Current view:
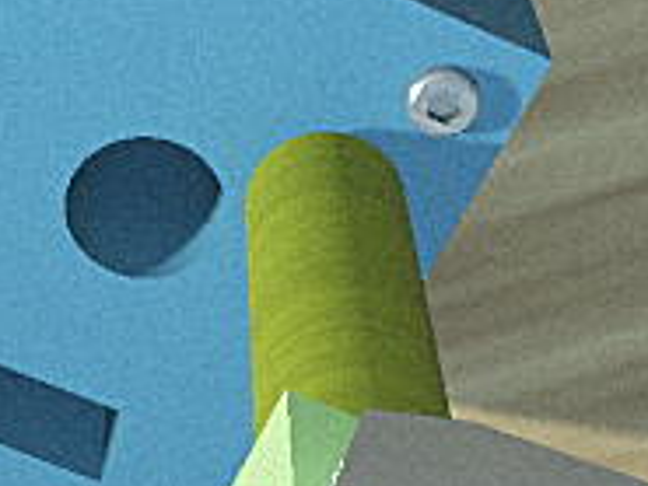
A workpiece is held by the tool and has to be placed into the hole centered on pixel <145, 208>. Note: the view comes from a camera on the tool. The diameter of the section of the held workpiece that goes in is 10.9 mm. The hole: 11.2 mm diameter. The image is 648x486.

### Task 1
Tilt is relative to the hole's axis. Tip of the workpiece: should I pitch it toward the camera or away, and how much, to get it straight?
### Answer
Toward, 2°

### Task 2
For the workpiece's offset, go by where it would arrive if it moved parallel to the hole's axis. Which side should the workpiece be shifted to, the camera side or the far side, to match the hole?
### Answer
The far side, 1.1 mm.

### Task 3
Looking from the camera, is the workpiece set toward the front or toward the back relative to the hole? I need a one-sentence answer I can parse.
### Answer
It is set toward the front.

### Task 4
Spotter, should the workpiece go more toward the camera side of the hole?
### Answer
No

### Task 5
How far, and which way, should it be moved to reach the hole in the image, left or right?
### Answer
12.4 mm left

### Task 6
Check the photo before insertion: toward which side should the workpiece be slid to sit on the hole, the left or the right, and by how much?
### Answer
The left, 12.4 mm
